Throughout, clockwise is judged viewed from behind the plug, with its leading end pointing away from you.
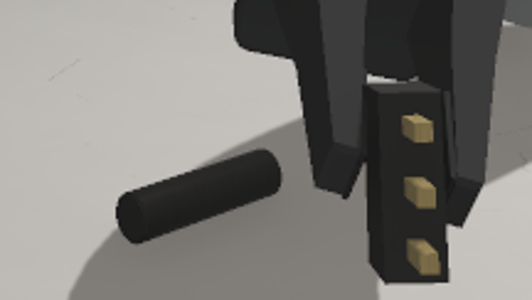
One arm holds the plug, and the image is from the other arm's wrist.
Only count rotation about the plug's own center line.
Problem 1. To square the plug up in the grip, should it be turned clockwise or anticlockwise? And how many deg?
16° anticlockwise
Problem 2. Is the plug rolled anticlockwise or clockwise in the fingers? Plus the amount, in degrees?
16° clockwise
